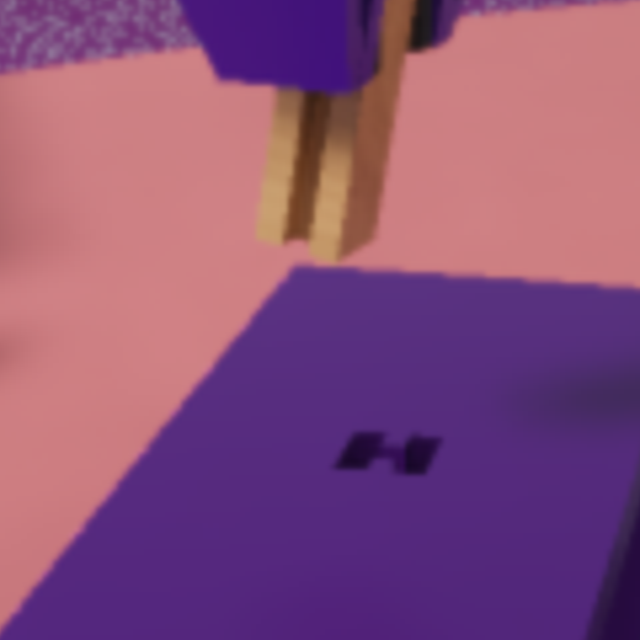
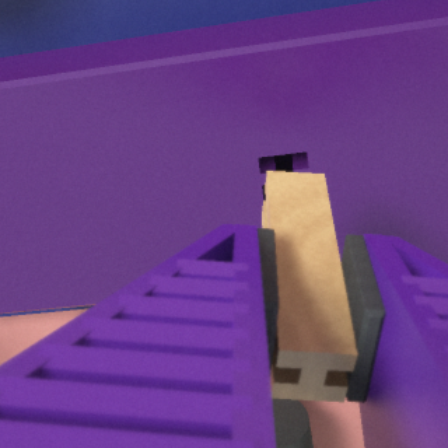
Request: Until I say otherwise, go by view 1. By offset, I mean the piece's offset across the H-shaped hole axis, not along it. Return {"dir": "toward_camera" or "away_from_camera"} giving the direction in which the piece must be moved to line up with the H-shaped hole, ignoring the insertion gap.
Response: {"dir": "toward_camera"}
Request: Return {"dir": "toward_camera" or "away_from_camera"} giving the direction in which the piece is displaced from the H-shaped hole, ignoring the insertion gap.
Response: {"dir": "away_from_camera"}
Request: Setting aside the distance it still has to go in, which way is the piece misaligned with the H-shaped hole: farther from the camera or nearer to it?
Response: Farther
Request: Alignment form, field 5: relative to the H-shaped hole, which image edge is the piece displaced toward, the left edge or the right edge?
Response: Left edge
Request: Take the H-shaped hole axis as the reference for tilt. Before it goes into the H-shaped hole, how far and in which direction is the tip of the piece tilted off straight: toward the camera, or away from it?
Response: 3° away from the camera
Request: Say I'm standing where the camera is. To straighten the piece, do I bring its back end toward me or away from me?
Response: Away
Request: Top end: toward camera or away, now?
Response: toward
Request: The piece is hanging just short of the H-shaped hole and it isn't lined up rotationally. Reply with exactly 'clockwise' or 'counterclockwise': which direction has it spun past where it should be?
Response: clockwise
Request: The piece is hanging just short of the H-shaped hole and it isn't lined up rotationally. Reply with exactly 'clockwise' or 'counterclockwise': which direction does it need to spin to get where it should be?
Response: counterclockwise
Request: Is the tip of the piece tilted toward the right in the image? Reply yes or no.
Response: no
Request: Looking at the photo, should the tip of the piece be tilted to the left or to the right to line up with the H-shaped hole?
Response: To the right.
